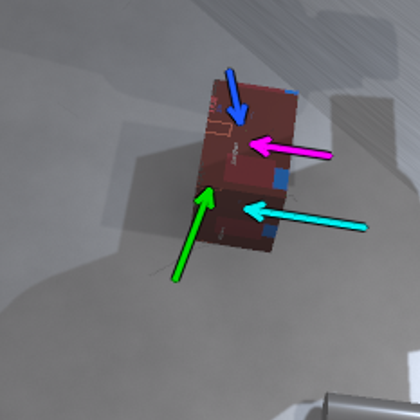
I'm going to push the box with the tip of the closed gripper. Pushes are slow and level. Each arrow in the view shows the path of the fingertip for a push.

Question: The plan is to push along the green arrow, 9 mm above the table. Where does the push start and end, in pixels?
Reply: From [175, 279] to [209, 190]

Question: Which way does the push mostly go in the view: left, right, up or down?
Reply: up

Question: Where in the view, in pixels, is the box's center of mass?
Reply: [242, 166]

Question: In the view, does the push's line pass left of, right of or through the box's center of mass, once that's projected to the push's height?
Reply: Left of it

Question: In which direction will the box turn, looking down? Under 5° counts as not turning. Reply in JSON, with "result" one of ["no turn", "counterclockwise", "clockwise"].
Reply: {"result": "clockwise"}
